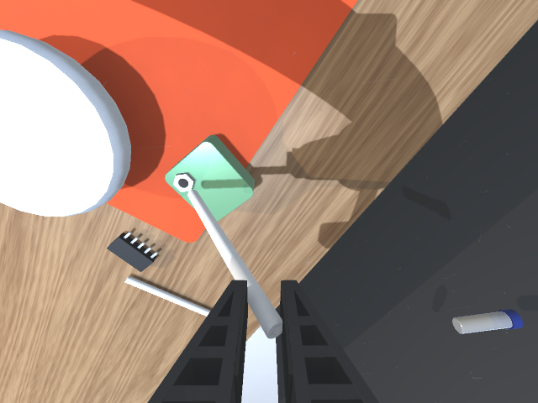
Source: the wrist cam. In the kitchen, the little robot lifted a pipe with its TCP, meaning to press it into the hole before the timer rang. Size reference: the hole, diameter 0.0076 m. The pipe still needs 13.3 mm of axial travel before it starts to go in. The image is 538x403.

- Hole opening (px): (183, 183)
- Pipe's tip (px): (193, 194)
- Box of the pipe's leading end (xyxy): [187, 189, 198, 198]
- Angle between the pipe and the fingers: 28°
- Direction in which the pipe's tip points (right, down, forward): [-0.48, -0.40, 0.78]
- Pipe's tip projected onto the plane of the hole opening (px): (197, 187)

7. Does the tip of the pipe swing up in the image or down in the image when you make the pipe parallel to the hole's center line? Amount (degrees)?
0°

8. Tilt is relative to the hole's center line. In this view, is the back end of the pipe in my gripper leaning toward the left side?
No

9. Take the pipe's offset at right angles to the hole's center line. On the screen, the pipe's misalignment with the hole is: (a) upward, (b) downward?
(b) downward

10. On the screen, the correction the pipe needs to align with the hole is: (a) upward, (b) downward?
(a) upward
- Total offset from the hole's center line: 11.0 mm
